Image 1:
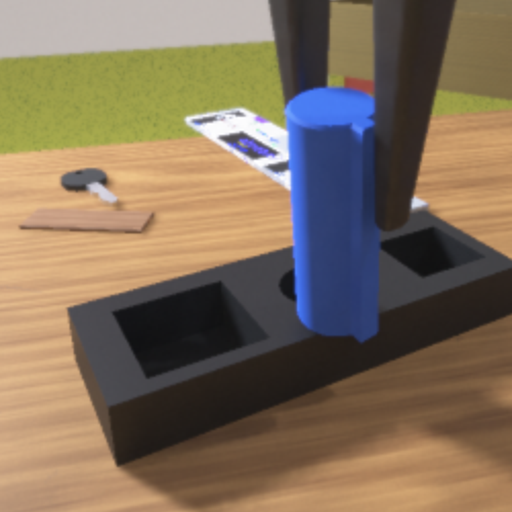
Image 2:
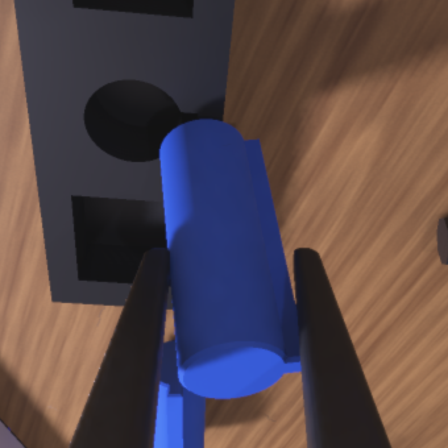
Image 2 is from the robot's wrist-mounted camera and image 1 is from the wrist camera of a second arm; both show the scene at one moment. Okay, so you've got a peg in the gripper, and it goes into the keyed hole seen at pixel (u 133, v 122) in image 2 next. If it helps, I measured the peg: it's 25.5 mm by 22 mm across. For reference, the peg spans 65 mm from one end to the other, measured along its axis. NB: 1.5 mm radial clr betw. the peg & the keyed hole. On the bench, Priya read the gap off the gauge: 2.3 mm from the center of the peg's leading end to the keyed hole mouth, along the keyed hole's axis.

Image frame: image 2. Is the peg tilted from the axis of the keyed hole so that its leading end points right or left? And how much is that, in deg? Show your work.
Leading end at (202, 149)
50 mm back along its center line: (225, 311)
If it were straight, that would be at (193, 295)
The difference has a component of 35.1 px right
At about 4.79 px/mm, that's 35.1 / 4.79 = 7.3 mm
Its back end leans asin(7.3 / 50) = 8° that way, so its leading end points left
=> 8° left
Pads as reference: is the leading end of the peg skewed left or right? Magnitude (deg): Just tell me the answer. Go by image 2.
7° left
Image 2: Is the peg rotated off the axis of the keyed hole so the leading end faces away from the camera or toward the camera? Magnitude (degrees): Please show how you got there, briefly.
Leading end at (202, 149)
50 mm back along its center line: (225, 311)
If it were straight, that would be at (193, 295)
The difference has a component of 15.5 px away from the camera
At about 3.19 px/mm, that's 15.5 / 3.19 = 4.9 mm
Its back end leans asin(4.9 / 50) = 6° that way, so its leading end points toward the camera
=> 6° toward
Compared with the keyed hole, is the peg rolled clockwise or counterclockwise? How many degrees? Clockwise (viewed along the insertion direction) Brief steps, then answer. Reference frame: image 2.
Across its leading end, its midline runs from (156, 153) to (248, 145)
Matched to the keyed hole, that would run from (156, 150) to (248, 149)
So it's rolled about 6° counterclockwise
=> 6° counterclockwise
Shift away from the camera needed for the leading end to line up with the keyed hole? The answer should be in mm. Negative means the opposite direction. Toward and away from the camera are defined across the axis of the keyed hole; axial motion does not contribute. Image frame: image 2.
-3.7
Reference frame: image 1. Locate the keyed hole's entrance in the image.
(319, 283)
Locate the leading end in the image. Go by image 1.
(336, 310)
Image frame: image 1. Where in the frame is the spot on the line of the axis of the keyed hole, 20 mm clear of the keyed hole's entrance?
(318, 226)
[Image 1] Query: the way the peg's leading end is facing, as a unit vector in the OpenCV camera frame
[0.05, 0.86, 0.51]
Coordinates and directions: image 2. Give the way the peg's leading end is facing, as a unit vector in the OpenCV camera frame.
[-0.13, -0.75, 0.64]
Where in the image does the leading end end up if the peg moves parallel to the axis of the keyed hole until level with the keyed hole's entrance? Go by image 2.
(202, 144)
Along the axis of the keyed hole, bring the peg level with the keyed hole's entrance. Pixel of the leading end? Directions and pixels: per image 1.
(336, 317)
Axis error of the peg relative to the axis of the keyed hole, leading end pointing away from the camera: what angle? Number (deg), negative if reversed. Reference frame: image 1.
10
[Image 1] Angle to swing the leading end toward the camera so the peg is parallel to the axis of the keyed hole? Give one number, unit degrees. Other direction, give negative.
10
